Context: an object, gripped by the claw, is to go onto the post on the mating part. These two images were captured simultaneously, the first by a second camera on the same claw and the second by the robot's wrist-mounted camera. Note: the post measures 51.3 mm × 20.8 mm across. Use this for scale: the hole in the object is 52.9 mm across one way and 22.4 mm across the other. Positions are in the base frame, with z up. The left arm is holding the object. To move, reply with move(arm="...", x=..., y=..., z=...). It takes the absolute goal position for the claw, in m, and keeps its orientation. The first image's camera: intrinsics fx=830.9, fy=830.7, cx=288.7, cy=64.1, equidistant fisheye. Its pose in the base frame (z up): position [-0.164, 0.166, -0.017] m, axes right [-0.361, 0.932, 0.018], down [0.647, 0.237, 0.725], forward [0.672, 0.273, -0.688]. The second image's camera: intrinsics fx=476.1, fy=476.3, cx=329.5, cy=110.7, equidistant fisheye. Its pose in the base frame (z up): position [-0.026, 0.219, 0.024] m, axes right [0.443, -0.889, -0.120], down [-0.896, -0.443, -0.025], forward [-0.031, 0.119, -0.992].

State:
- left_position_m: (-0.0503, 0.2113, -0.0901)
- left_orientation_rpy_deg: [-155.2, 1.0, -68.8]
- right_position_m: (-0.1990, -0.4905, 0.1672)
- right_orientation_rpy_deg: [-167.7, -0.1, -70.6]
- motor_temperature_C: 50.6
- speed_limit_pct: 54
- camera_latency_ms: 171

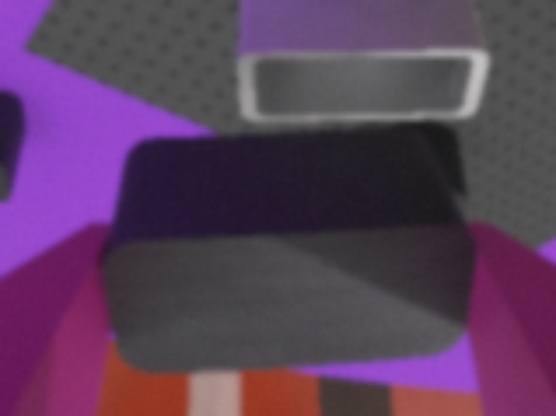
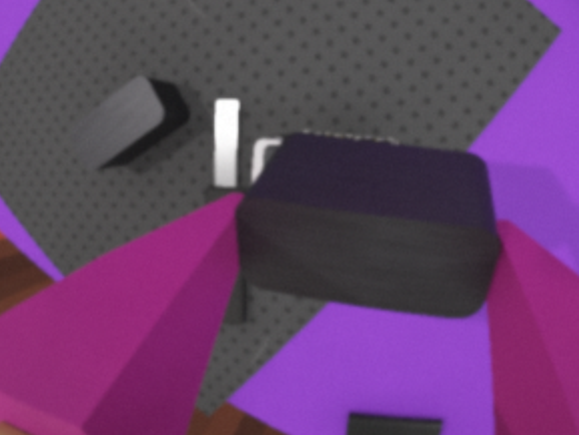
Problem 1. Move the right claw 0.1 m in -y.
move(arm="right", x=-0.1990, y=-0.5905, z=0.1672)
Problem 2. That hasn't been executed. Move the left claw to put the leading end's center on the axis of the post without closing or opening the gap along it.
move(arm="left", x=-0.0589, y=0.2270, z=-0.0901)
